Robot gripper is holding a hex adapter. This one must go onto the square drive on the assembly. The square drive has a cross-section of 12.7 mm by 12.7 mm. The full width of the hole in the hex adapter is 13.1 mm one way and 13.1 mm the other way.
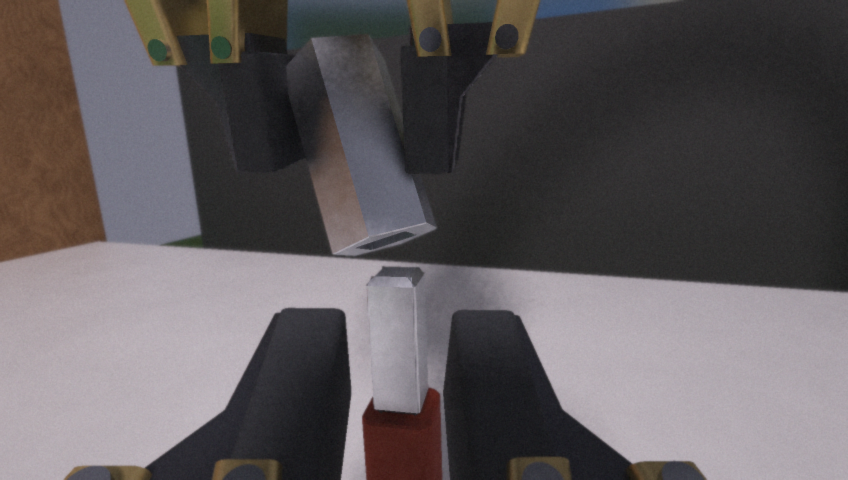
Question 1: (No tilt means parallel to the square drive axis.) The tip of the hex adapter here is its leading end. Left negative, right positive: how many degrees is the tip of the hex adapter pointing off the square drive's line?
13°
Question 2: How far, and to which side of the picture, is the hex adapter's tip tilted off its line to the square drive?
13° to the right
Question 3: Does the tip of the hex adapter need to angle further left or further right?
Further left
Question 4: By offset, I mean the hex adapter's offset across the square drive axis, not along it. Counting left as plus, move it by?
-1.8 mm
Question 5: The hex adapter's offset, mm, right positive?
-1.8 mm
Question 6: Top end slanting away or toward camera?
away
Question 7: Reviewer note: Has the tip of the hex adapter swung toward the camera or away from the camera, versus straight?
The tip has swung 21° toward the camera.
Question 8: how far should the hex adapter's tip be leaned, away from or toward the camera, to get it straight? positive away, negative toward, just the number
+21°
